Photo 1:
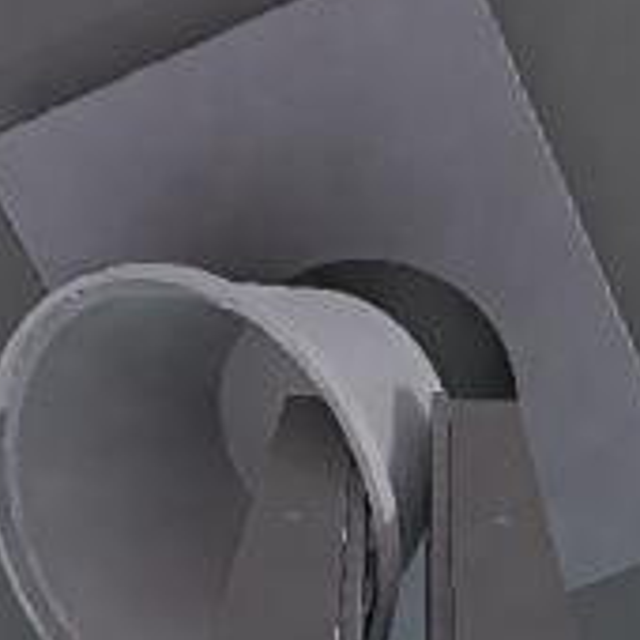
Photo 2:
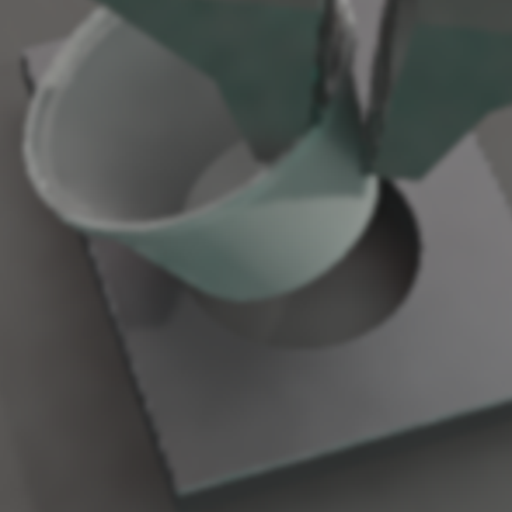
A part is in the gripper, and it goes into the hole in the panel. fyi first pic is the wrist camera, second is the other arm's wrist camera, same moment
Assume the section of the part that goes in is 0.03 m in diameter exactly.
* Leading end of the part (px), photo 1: (330, 424)
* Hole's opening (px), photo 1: (366, 403)
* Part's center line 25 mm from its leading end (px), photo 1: (186, 505)
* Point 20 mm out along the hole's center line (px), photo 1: (356, 481)
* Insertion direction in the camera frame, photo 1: [0.02, -0.26, 0.97]
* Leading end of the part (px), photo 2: (274, 208)
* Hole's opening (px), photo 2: (297, 242)
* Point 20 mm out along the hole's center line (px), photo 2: (305, 160)
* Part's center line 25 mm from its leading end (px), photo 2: (192, 96)
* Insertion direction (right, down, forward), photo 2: [0.00, 0.54, 0.84]
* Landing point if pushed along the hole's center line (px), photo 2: (272, 236)
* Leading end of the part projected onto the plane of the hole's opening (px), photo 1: (335, 399)
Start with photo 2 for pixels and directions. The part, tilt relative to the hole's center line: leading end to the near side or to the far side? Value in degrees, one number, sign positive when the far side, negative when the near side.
-4
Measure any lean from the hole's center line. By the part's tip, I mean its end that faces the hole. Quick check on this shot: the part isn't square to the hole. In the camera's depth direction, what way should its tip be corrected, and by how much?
Away from the camera, 4°
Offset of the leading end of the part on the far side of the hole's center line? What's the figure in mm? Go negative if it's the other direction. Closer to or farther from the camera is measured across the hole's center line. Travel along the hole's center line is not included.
0.6
